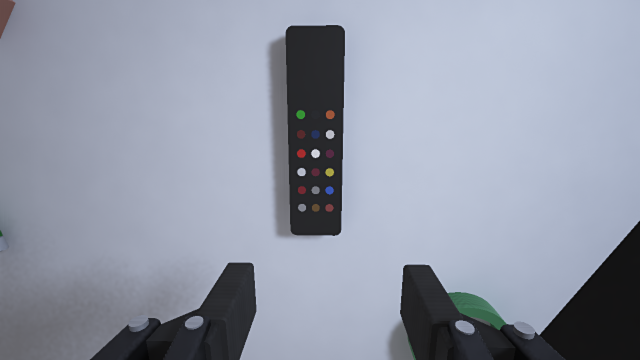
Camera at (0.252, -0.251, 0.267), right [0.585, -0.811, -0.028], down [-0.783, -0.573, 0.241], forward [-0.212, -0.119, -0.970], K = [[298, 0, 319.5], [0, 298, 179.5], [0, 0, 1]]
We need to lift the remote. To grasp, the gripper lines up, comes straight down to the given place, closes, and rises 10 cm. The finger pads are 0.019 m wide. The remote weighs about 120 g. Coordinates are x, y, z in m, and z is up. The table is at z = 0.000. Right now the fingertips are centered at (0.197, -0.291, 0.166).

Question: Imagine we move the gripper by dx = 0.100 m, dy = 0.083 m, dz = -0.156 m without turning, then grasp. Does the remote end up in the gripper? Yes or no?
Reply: Yes
